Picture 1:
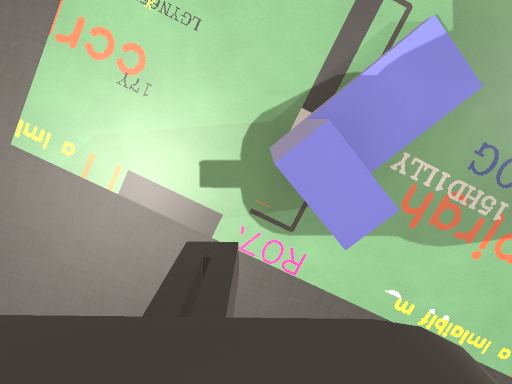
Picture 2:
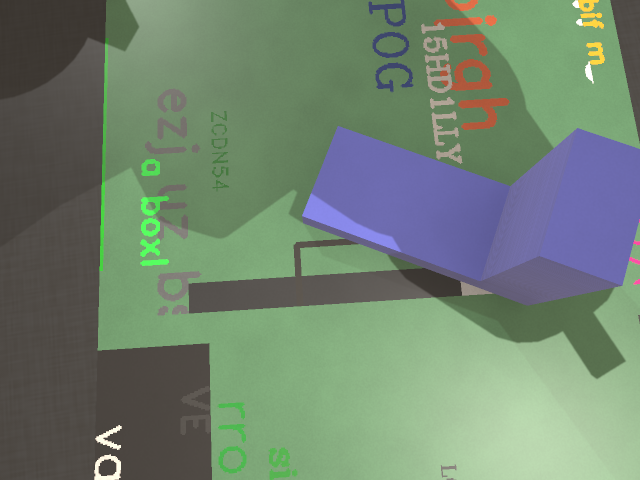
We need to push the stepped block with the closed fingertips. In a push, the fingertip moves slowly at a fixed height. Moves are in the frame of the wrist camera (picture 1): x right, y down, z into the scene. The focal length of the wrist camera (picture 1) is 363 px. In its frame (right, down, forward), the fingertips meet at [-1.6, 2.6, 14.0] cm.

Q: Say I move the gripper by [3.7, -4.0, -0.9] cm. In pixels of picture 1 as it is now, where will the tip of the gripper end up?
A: [311, 151]

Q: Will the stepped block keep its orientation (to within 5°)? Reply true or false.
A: false
